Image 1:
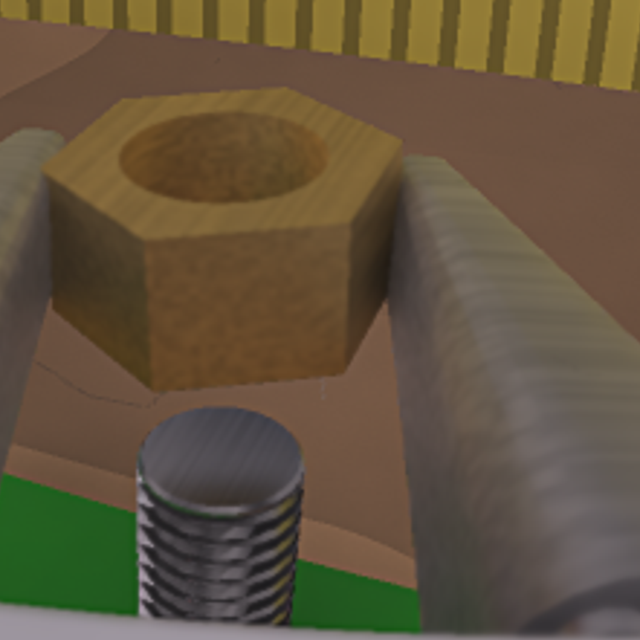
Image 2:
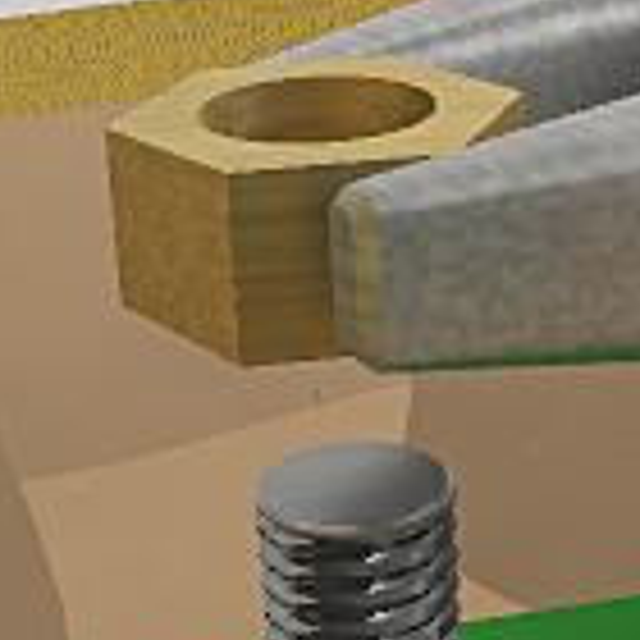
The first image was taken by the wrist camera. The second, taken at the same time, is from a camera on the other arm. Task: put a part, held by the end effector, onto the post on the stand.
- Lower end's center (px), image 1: [226, 298]
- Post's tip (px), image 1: [221, 454]
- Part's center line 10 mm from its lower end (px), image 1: [224, 194]
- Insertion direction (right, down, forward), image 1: [0.01, 0.89, 0.46]
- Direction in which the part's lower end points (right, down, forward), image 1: [0.05, 0.89, 0.45]
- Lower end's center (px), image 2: [324, 287]
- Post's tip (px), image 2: [352, 481]
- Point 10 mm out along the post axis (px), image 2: [344, 361]
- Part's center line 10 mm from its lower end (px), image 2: [318, 156]
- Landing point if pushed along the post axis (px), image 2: [338, 485]
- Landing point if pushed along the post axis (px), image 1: [222, 445]
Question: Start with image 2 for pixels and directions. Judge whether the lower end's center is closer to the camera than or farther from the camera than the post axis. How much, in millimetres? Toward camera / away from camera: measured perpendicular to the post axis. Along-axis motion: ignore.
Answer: 1 mm closer
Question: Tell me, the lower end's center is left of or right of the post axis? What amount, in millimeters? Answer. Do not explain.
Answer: 1 mm left
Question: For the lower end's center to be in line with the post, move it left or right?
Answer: Right
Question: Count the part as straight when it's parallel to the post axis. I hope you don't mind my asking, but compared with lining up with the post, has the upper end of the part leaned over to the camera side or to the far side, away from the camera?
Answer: Camera side
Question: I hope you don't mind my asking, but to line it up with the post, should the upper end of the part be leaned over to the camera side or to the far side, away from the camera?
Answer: Far side
